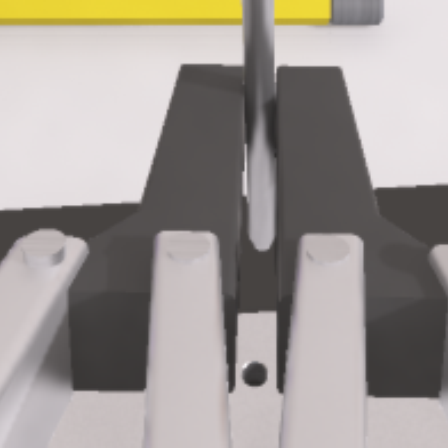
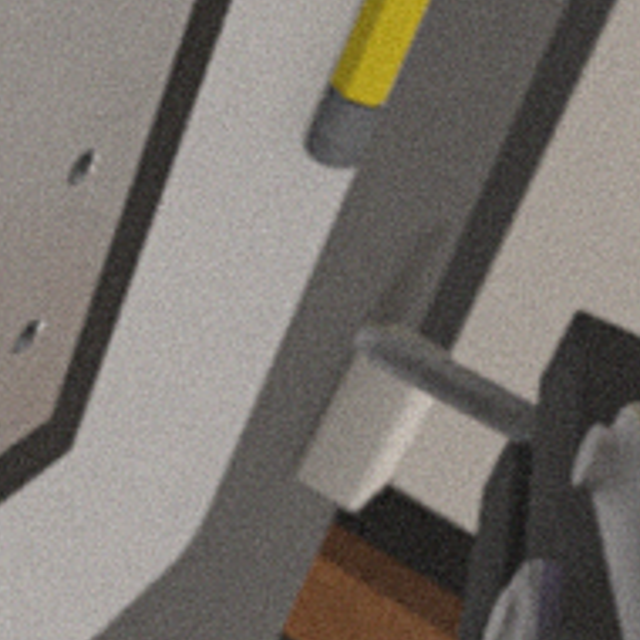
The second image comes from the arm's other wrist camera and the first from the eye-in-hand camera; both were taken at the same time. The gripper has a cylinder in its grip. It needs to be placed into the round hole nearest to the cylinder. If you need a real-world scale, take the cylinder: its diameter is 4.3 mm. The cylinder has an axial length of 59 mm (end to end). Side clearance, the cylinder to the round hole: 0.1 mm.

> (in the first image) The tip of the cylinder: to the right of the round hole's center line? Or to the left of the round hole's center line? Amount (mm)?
right, 1.0 mm
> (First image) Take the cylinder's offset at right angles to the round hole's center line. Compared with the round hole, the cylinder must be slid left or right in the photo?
Left
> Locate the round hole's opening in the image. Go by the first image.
(254, 373)
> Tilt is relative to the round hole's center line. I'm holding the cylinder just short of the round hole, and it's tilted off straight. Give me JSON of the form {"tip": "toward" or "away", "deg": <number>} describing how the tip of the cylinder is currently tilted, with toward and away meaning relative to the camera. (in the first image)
{"tip": "toward", "deg": 2.2}
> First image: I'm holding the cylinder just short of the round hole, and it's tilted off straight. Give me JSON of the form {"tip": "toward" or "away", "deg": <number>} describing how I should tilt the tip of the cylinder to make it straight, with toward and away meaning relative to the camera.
{"tip": "away", "deg": 2.2}
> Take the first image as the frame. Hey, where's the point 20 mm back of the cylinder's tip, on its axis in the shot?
(260, 152)
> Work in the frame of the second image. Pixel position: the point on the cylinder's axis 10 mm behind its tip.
(444, 379)
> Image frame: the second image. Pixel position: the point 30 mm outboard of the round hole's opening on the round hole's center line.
(321, 307)
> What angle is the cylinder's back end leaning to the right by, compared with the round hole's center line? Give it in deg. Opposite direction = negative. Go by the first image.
-1.3
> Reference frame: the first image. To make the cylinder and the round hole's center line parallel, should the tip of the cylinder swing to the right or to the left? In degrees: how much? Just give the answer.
left, 1.3°
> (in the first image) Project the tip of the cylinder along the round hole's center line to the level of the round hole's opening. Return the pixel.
(260, 368)
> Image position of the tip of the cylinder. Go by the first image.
(262, 243)
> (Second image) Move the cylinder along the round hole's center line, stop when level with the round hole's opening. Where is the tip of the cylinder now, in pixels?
(85, 173)
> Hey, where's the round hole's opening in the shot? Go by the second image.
(83, 167)
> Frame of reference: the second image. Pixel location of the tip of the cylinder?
(360, 334)
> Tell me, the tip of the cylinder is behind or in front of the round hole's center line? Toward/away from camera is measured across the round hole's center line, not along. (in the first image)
behind
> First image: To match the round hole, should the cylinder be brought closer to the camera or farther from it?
Closer
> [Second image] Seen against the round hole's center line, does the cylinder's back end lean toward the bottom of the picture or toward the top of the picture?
up
